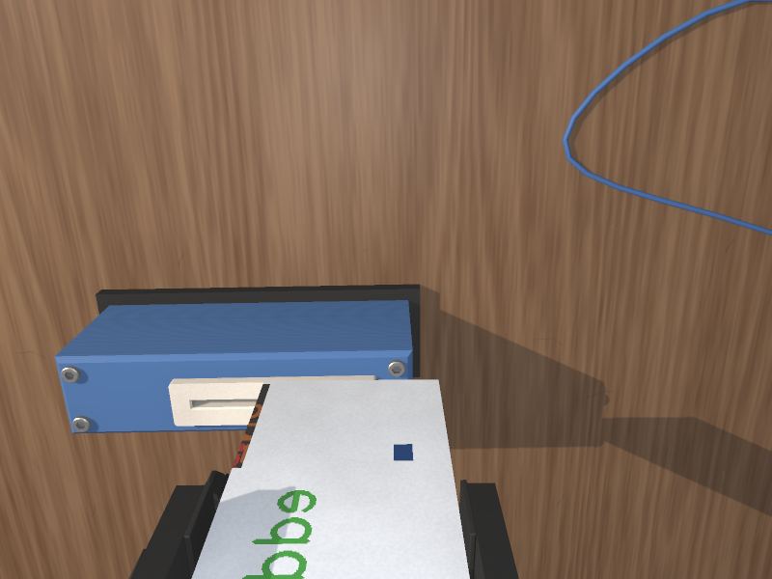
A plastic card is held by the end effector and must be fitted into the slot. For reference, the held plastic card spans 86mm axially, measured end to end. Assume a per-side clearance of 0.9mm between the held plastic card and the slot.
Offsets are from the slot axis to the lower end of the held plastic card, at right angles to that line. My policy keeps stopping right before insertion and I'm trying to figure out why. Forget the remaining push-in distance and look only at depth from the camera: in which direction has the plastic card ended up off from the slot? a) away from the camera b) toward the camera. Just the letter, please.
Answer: b

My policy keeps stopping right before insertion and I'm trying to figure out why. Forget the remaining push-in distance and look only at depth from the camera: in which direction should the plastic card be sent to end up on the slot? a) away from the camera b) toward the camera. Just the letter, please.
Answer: a

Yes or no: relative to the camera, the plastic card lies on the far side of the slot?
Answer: No

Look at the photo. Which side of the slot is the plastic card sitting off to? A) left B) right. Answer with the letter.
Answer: B

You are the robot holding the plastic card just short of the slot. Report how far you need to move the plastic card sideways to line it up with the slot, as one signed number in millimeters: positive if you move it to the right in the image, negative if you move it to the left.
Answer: -22.7 mm
